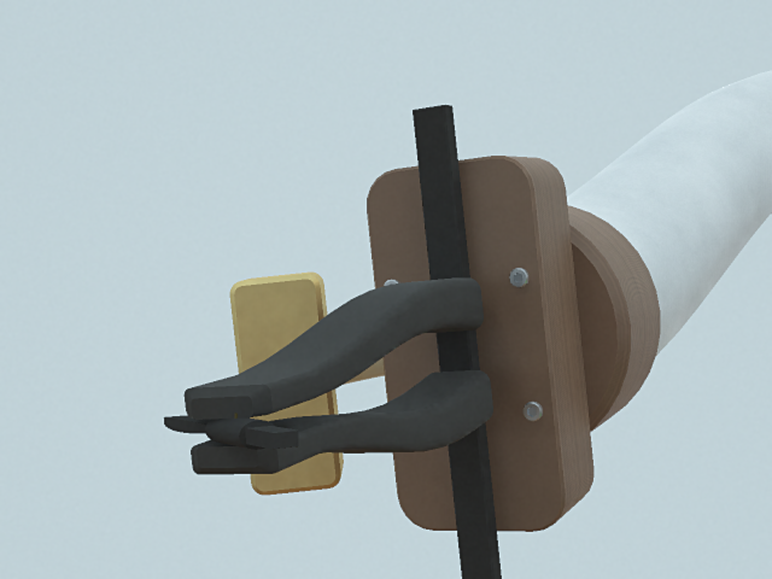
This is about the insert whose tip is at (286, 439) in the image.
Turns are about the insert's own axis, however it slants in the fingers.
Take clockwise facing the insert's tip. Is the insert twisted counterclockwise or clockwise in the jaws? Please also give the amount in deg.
Clockwise, 5°
